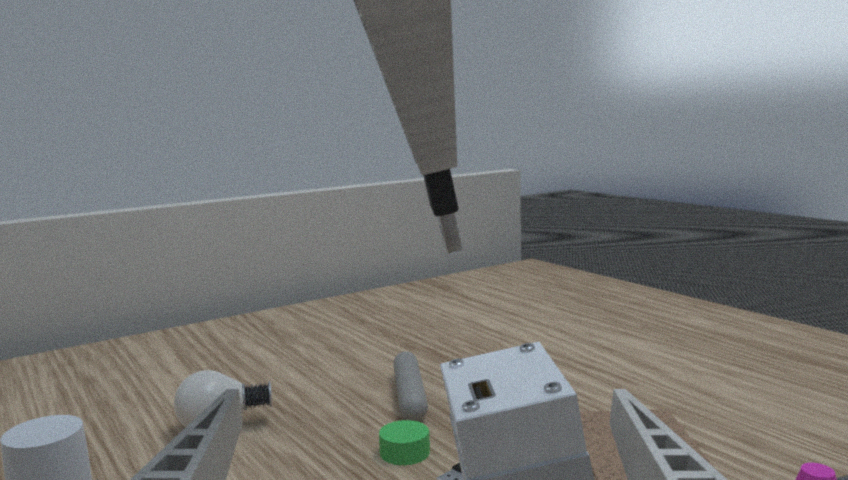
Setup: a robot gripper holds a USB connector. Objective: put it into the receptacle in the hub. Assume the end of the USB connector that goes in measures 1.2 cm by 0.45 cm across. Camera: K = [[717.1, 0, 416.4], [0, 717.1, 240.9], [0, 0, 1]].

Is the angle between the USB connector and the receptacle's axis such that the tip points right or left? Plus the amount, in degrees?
1° right
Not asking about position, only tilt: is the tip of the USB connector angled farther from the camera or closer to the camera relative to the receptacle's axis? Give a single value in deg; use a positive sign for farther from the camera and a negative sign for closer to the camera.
+7
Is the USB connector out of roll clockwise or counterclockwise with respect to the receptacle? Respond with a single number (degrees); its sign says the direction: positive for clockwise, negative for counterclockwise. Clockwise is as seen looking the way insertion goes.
0
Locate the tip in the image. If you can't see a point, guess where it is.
(452, 246)
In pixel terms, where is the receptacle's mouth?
(481, 389)
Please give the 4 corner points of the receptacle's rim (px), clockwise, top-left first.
(471, 383), (486, 380), (492, 396), (476, 399)
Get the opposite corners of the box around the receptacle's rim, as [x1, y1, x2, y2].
[471, 380, 492, 399]
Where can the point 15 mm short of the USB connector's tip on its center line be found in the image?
(442, 198)
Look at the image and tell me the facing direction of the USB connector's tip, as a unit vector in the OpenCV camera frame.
[0.22, 0.93, 0.31]
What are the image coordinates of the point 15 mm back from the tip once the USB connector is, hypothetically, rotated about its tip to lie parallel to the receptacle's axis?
(442, 197)
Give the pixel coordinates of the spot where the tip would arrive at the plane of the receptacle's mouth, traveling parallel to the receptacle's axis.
(482, 389)
